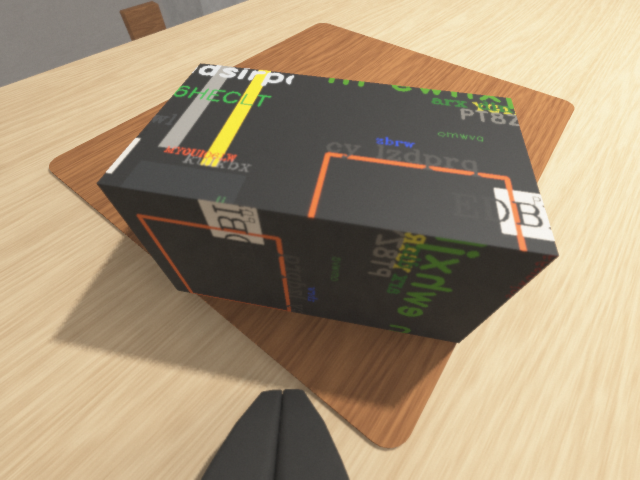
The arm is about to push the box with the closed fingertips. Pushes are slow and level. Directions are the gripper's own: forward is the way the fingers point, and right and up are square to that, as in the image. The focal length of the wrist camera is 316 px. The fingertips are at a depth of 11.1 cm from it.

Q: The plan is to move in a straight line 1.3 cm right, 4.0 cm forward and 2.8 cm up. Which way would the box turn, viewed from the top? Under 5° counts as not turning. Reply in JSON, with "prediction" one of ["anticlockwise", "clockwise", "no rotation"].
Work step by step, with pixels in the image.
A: The push goes from (283, 396) to (315, 273).
In the image, it goes mostly up.
The center of mass is at (329, 202). Projected to the push's height, it's at (327, 239).
The push's line passes through the center of mass.
Pushing up, through the center of mass, slides it with almost no turn.
Answer: {"prediction": "no rotation"}
